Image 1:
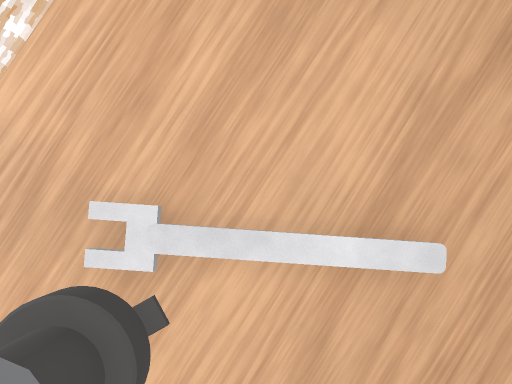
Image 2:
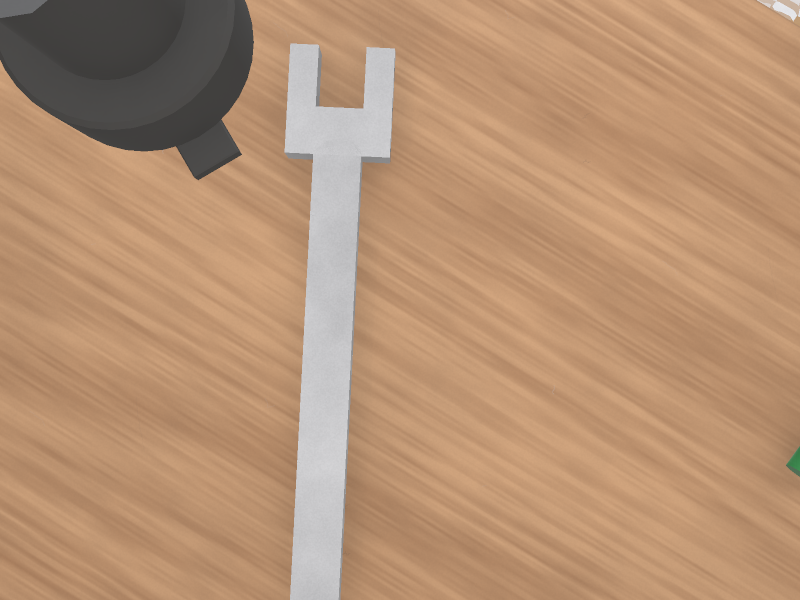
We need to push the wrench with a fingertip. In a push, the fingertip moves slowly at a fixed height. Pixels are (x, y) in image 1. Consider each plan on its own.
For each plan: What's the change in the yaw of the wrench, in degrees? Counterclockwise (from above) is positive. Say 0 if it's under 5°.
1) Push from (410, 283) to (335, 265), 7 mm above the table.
0
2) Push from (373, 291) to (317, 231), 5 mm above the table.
14
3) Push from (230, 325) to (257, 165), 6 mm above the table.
-27
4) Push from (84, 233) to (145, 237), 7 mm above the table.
0
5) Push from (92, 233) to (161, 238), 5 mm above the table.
0
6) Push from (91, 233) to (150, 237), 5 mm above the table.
0
